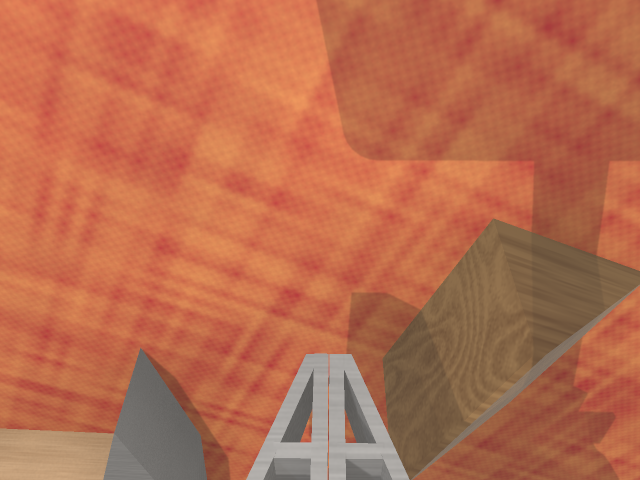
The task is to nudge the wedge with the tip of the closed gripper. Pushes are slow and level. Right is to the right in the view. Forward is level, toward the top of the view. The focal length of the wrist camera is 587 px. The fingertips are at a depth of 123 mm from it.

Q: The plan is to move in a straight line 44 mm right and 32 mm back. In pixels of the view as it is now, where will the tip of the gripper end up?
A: [506, 452]

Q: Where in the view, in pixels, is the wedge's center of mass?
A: [492, 352]

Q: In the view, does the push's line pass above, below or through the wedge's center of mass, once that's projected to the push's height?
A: Below it

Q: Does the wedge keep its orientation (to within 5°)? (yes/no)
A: no

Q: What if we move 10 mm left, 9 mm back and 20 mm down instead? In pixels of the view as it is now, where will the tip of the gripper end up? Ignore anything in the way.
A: [287, 324]

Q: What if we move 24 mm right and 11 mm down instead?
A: [434, 330]
